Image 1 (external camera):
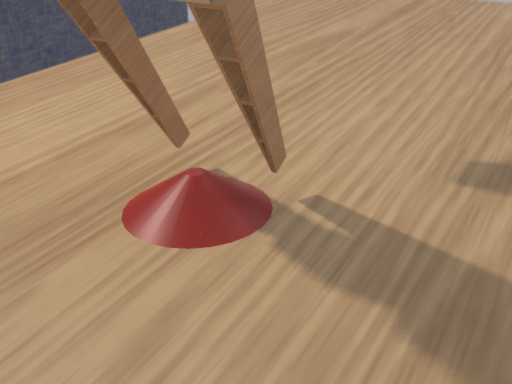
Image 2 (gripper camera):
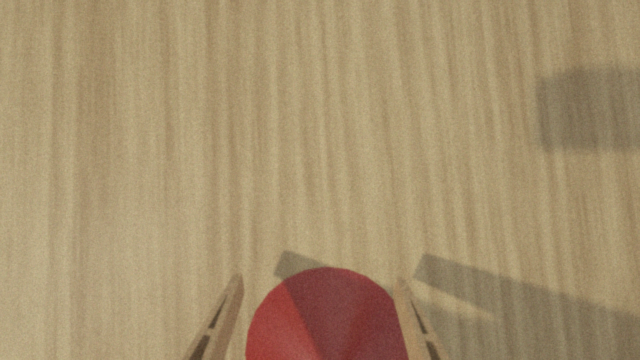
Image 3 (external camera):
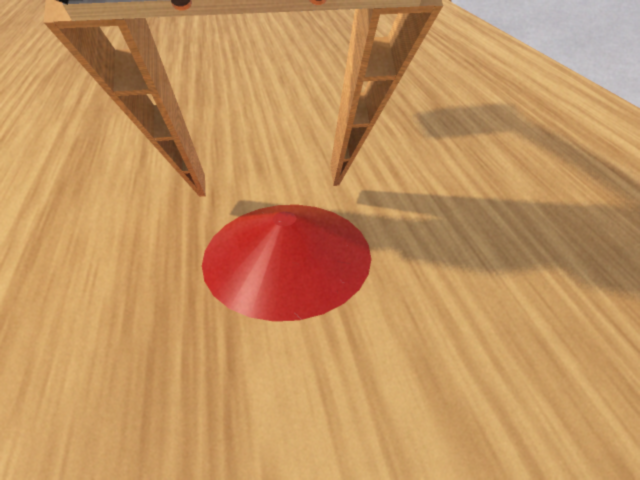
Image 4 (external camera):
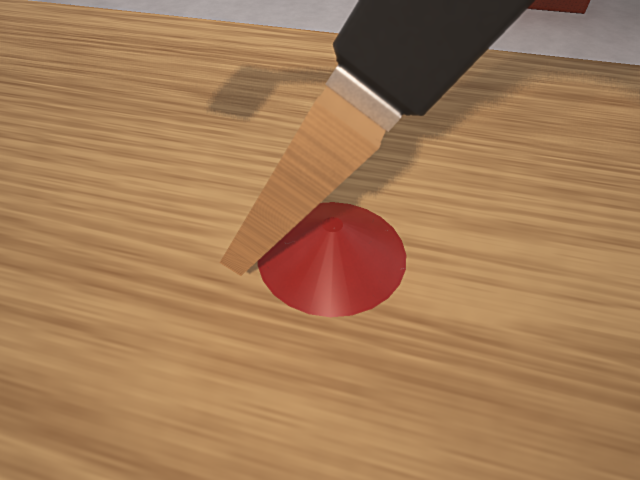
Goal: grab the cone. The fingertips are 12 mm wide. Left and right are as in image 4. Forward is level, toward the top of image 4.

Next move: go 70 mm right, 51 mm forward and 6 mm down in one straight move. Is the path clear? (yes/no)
no
